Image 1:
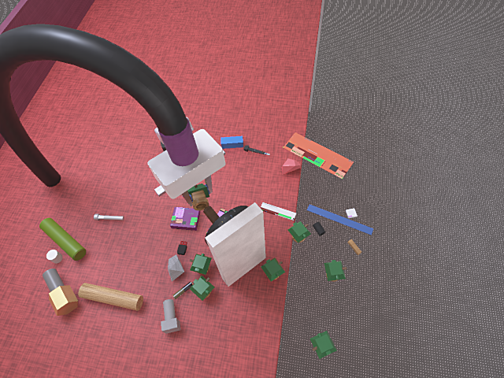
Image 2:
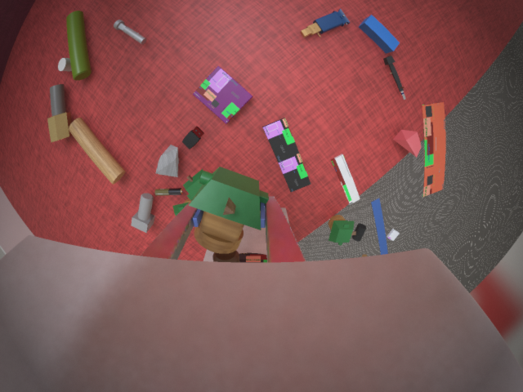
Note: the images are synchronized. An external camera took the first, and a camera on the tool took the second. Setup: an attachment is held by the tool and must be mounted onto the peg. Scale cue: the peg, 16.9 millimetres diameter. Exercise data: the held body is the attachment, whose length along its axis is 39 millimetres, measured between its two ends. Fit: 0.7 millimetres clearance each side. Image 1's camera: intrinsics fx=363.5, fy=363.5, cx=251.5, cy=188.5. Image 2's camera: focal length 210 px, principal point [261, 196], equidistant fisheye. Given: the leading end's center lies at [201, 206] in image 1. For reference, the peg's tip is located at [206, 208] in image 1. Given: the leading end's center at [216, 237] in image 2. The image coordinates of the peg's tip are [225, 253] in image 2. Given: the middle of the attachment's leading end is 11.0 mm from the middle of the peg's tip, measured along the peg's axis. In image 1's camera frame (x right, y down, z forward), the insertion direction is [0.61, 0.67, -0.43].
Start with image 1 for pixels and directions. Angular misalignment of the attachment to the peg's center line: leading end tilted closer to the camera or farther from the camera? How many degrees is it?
closer, 5°
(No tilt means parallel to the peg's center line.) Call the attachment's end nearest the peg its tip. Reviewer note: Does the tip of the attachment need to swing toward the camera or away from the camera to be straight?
The tip needs to swing 5° away from the camera.
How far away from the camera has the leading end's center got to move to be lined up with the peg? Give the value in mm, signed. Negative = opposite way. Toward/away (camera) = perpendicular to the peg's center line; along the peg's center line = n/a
-0.8
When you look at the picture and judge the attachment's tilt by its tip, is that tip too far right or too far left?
The tip is too far left.
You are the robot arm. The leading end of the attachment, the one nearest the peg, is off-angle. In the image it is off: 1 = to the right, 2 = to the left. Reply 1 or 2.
2
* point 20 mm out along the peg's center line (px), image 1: [200, 201]
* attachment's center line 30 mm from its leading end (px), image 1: [197, 192]
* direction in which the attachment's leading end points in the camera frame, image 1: [0.28, 0.80, -0.53]
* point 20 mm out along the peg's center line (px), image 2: [222, 226]
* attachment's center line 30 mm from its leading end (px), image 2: [231, 195]
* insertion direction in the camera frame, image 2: [0.00, 0.91, 0.42]
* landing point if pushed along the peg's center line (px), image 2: [218, 251]
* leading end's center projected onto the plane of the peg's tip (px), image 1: [204, 210]
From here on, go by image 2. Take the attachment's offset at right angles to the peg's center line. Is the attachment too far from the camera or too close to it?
Too far from the camera, by 2.5 mm.
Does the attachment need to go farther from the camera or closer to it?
Closer to the camera, by 2.5 mm.
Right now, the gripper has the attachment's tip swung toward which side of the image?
Left
